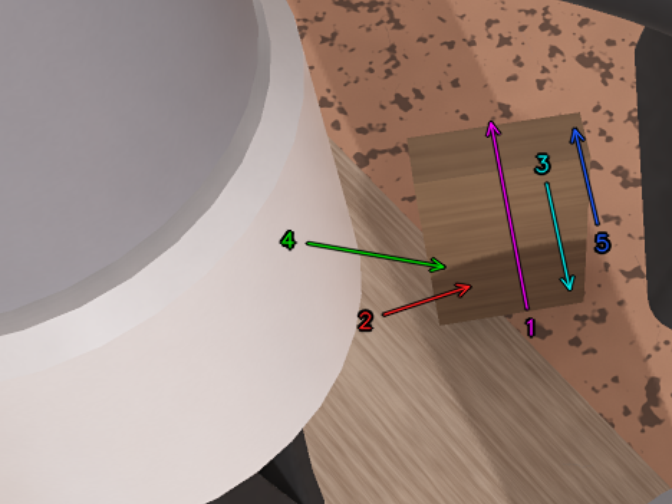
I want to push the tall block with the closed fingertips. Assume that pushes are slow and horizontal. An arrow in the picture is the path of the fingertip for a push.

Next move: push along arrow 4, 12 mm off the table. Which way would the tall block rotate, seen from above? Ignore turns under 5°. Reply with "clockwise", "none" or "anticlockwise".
none
